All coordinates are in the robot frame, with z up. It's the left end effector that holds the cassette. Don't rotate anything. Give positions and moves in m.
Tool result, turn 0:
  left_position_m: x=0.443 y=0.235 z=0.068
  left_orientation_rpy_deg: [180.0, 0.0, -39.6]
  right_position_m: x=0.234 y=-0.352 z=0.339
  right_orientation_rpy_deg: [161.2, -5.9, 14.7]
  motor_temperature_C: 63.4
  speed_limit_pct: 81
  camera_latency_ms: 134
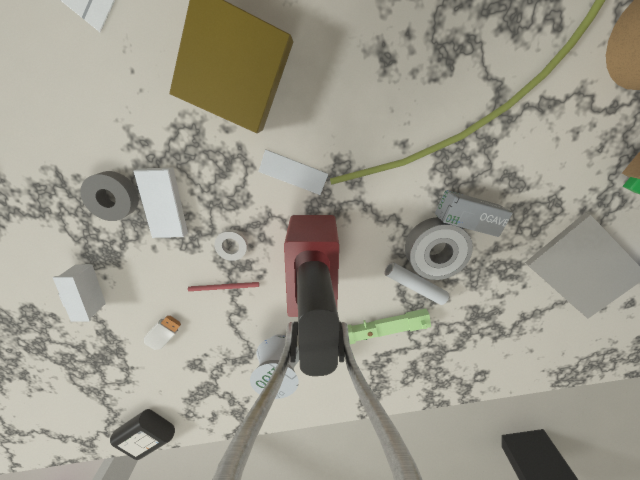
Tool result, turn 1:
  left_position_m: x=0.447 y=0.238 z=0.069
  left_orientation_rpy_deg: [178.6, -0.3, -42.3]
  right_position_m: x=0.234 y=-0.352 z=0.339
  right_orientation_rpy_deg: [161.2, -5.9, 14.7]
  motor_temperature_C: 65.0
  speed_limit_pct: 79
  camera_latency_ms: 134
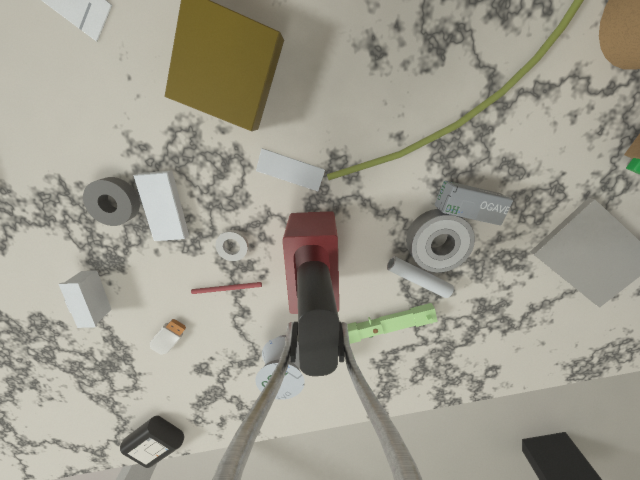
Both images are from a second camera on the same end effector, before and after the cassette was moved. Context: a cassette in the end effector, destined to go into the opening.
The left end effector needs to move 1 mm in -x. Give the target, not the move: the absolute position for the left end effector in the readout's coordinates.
x=0.446 y=0.238 z=0.069
